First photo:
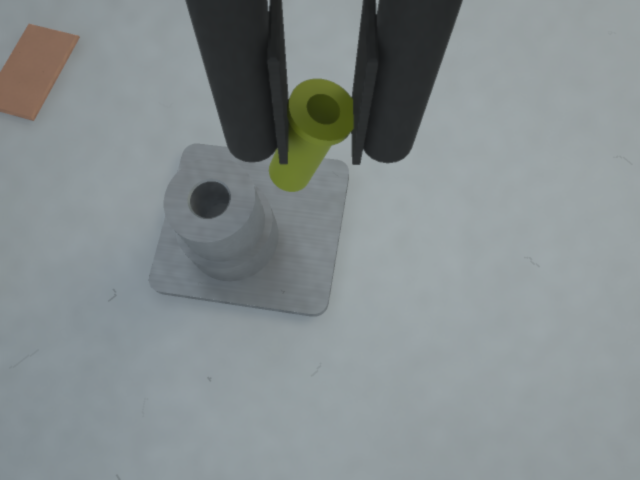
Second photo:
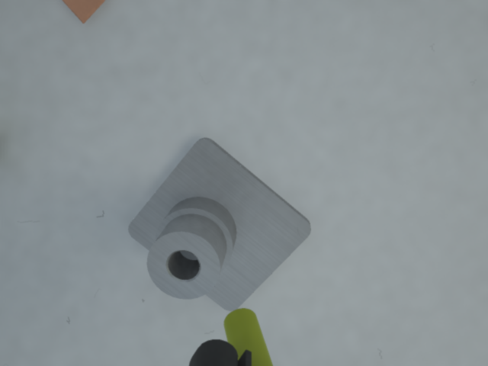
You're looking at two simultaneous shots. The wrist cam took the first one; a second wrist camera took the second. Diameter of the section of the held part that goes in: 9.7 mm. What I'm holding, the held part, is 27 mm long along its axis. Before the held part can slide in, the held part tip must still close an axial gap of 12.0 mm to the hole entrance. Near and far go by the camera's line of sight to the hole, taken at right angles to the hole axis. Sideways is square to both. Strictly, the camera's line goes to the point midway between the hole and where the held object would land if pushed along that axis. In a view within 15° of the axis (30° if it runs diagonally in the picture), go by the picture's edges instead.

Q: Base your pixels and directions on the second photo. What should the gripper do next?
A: Swing the held part's tail end 20° to the left and 5° toward the viewer, pivoting on its tip. Shift the held part 21.0 mm to the left and 4.5 mm toward the viewer. Then guide it straight in.
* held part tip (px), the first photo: (289, 172)
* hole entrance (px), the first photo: (209, 198)
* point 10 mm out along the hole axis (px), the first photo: (198, 181)
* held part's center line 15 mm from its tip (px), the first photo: (306, 140)
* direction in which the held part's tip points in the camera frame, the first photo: [-0.28, 0.32, 0.90]
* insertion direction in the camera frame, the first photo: [0.07, 0.33, 0.94]
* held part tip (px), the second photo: (240, 321)
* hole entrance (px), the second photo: (183, 266)
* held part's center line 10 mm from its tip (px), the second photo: (248, 348)
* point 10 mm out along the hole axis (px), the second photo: (175, 282)
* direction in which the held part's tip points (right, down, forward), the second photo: [-0.21, -0.43, 0.88]
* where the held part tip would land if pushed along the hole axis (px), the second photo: (244, 299)
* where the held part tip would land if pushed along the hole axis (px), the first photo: (295, 194)
